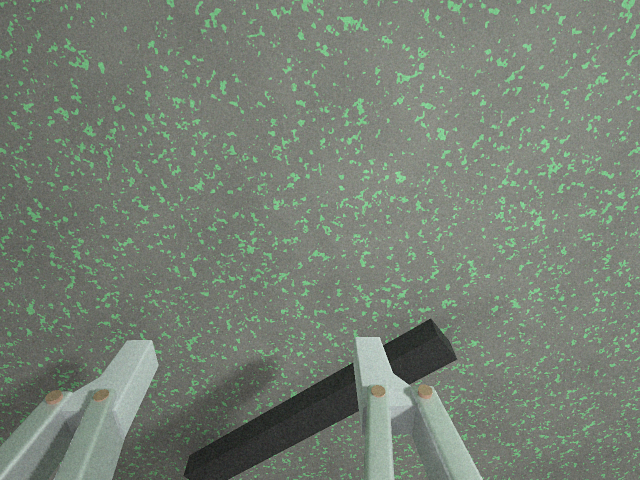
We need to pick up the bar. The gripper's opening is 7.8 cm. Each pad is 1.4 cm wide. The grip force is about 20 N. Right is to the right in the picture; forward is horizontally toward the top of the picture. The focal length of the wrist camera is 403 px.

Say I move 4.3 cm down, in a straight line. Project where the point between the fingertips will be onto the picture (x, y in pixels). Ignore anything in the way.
(266, 289)

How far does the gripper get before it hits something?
About 3.1 cm
